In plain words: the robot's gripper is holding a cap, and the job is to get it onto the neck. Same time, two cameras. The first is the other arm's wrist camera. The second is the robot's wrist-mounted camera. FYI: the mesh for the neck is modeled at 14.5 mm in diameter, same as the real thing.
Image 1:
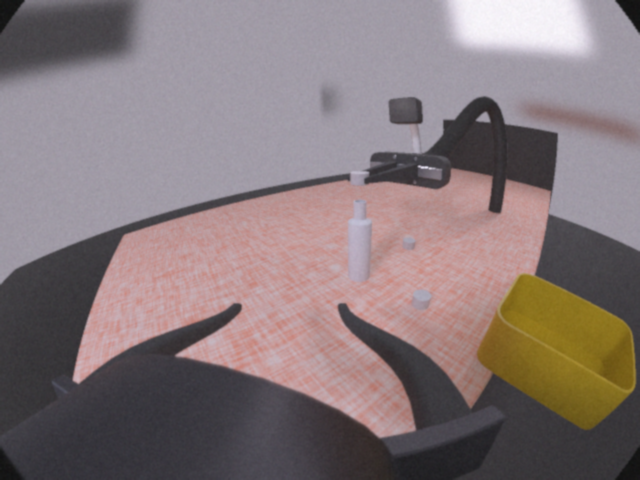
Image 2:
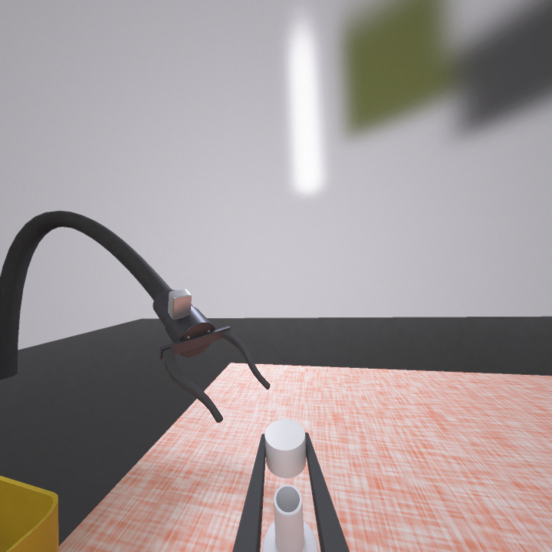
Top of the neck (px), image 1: (360, 201)
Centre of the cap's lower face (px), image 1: (359, 184)
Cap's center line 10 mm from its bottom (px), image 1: (359, 175)
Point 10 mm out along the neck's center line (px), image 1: (359, 192)
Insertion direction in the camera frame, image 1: [0.06, 0.91, 0.41]
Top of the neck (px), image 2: (287, 498)
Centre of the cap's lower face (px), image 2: (286, 458)
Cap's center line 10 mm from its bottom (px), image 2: (285, 438)
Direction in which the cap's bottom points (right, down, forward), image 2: [0.04, 1.00, -0.03]
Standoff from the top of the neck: 0.0194 m
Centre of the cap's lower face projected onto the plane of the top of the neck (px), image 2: (287, 498)
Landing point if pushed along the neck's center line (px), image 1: (360, 201)
